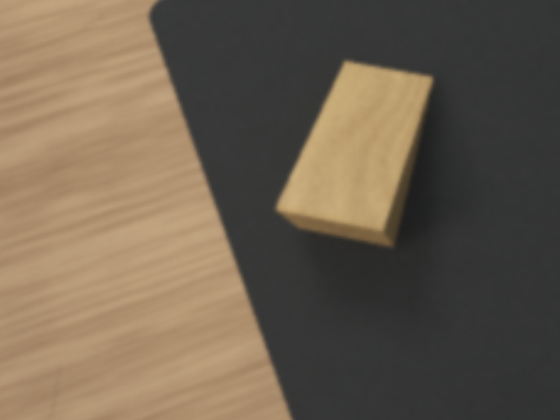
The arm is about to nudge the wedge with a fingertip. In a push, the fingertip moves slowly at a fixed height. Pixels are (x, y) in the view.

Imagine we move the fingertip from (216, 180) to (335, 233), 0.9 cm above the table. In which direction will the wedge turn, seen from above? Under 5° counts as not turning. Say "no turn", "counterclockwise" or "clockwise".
counterclockwise
